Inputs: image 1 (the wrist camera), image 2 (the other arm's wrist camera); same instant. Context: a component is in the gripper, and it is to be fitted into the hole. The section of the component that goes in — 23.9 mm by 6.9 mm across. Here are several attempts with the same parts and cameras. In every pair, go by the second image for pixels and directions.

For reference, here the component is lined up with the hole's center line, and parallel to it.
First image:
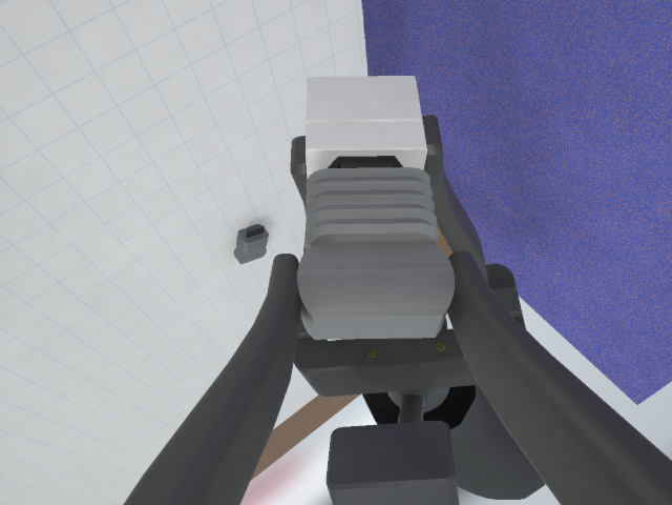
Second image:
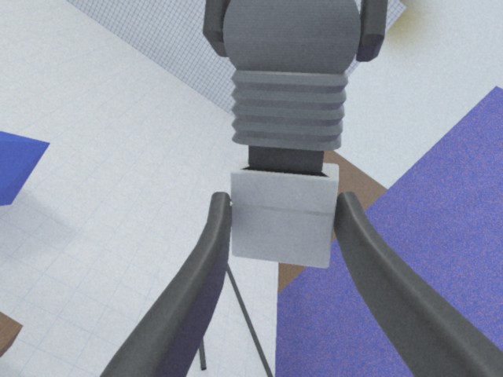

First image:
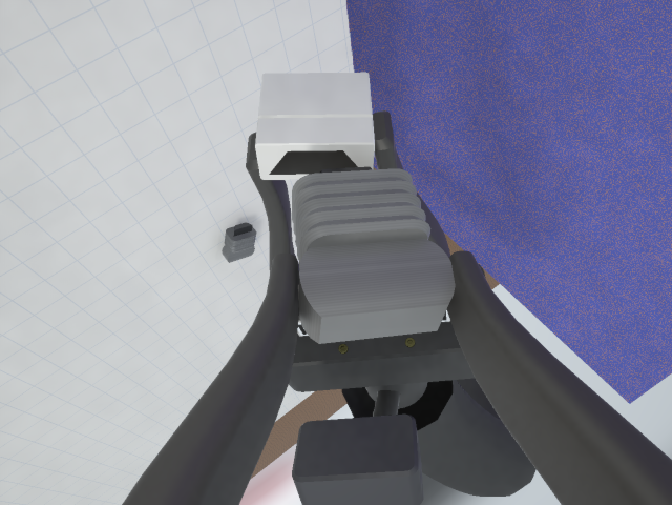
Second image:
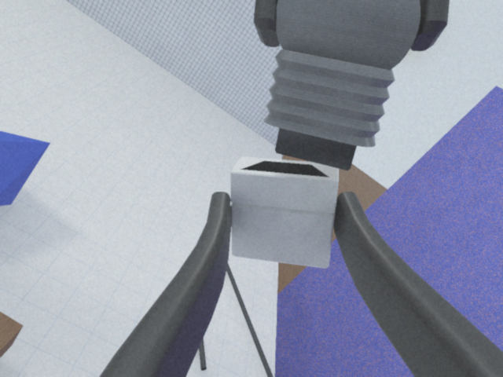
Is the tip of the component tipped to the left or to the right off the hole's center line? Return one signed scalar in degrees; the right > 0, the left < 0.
-9
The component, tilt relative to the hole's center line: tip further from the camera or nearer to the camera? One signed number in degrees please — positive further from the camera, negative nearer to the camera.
-3
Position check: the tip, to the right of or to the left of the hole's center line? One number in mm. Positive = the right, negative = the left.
+8
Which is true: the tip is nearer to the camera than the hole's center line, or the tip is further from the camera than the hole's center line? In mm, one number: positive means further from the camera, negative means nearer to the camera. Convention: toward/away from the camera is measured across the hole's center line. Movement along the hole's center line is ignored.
-2
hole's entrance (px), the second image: (285,167)
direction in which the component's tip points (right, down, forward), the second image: [-0.16, 0.91, 0.39]

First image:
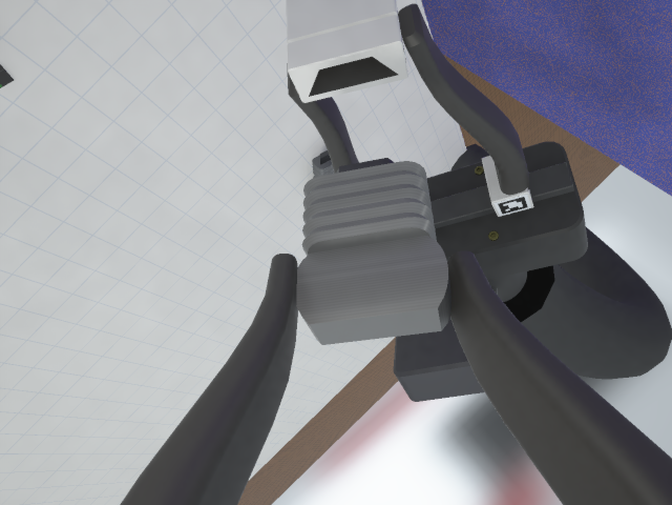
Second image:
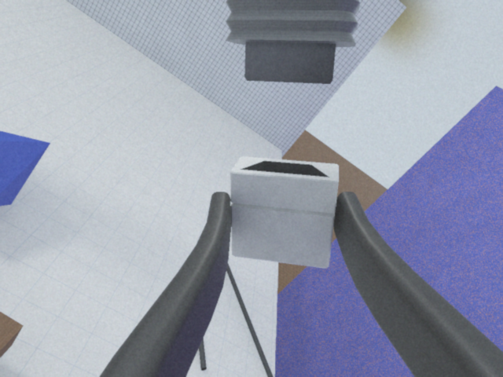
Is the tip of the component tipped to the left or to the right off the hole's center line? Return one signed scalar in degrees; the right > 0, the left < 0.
-1
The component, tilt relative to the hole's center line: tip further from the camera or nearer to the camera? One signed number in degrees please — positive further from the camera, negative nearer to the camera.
-9
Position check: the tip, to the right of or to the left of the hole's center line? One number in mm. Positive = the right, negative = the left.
0
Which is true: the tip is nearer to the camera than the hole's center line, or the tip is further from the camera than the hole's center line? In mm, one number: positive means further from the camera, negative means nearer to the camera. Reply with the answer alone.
-8
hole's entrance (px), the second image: (285,167)
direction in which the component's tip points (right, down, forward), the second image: [-0.03, 0.96, 0.29]

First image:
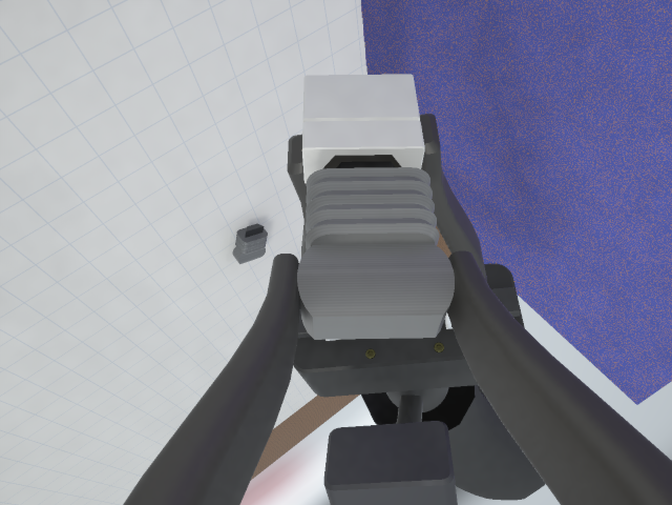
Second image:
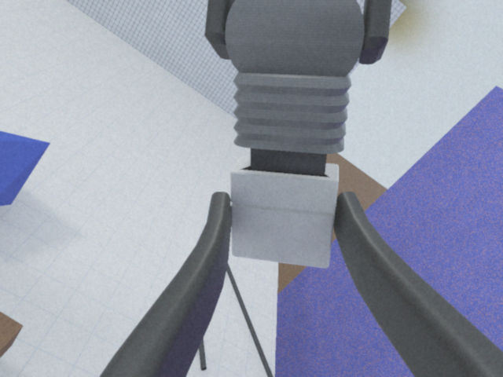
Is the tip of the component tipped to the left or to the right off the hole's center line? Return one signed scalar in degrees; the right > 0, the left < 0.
0
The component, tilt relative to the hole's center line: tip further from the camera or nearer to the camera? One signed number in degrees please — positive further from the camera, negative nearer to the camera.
0
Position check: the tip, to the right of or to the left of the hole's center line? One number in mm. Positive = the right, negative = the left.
+1
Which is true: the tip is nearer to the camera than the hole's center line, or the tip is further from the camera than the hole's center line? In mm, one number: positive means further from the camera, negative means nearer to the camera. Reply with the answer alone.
-1
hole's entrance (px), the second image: (285,167)
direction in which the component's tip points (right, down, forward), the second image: [-0.01, 0.90, 0.43]

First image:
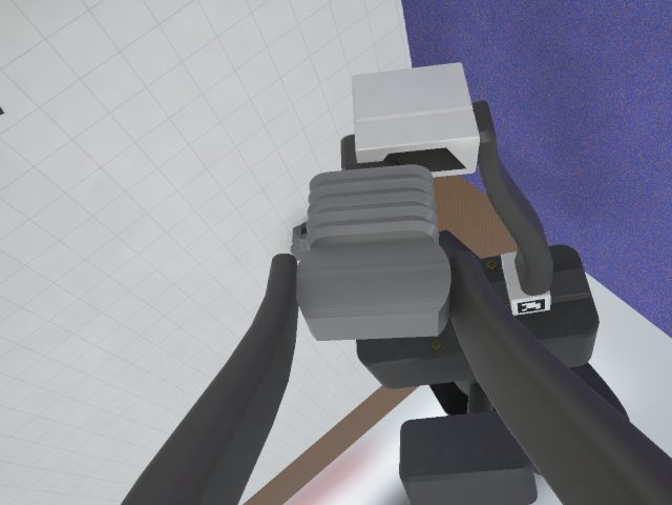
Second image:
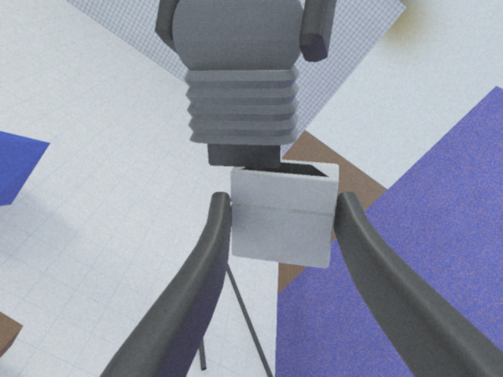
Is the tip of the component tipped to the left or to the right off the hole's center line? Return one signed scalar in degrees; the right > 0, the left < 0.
+2
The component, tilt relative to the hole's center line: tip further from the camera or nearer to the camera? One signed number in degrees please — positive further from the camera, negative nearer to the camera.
-2
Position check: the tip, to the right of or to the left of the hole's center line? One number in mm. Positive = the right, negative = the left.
-13
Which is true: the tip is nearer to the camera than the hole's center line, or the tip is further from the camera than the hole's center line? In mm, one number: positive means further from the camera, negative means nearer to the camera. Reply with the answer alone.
+1
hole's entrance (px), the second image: (285,167)
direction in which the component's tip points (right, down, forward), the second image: [0.03, 0.92, 0.40]

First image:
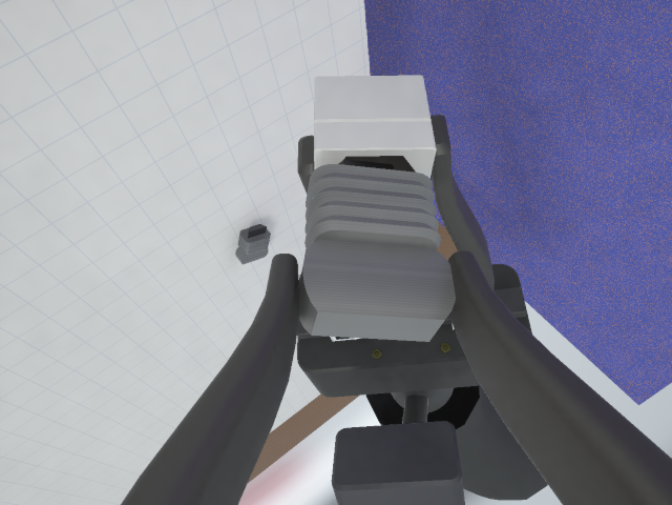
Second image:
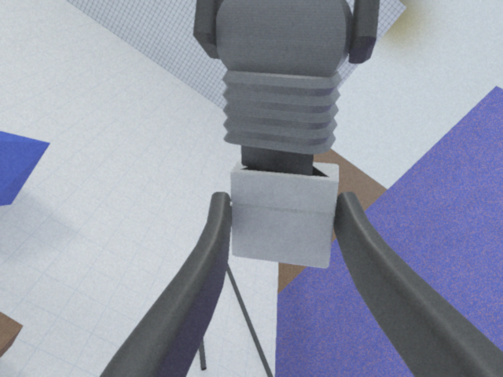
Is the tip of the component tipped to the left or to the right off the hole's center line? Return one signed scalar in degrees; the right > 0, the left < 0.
0
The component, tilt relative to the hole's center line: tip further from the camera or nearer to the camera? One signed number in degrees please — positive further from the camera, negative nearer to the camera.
0
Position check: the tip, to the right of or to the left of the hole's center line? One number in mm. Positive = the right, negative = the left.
-2
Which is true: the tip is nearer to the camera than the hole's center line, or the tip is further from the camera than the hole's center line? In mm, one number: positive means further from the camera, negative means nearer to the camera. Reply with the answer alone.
0
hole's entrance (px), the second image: (285,167)
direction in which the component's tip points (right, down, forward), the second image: [-0.01, 0.90, 0.43]
